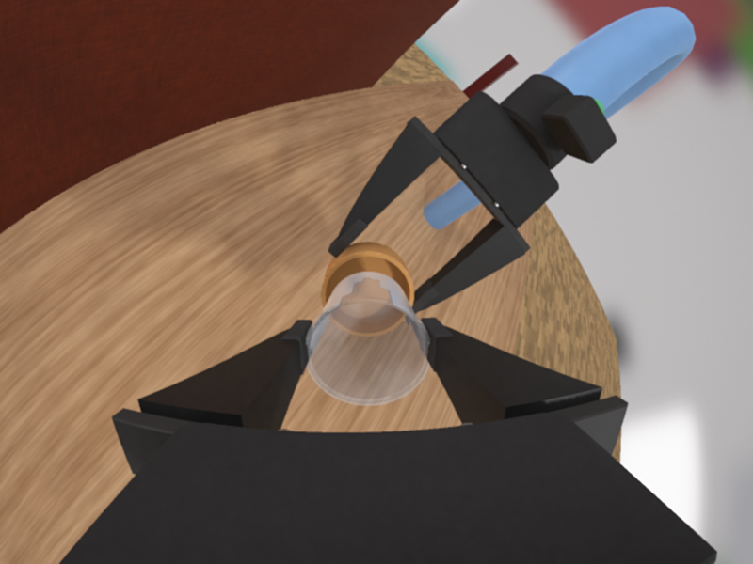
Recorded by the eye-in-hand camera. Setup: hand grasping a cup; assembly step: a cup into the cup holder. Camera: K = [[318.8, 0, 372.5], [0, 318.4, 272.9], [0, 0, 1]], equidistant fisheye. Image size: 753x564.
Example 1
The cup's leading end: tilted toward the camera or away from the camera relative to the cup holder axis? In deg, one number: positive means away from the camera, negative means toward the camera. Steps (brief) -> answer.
Leading end at (368, 309)
50 mm back along its center line: (367, 354)
If it were straight, that would be at (371, 358)
The difference has a component of 4.0 px toward the camera
At about 1.8 px/mm, that's 4.0 / 1.8 = 2.2 mm
Its back end leans asin(2.2 / 50) = 3° that way, so its leading end points away from the camera
Answer: 3
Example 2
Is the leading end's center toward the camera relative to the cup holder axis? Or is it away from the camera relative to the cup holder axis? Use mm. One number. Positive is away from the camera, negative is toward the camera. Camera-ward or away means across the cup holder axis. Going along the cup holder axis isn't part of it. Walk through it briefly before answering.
Leading end at (368, 309), cup holder at (367, 296)
Gap along the axis ≈ 27.7 mm
Pushed straight in, it lands at (367, 290)
Its miss has a component of 6.3 px toward the camera
Scale that way ≈ 1.36 px/mm
Offset = 6.3 / 1.36 = 4.6 mm
Answer: -4.6
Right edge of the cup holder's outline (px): (410, 294)
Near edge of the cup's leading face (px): (366, 271)
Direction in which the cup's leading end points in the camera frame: [-0.01, -0.31, 0.95]
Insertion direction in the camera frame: [-0.04, -0.35, 0.94]
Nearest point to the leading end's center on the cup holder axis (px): (369, 316)
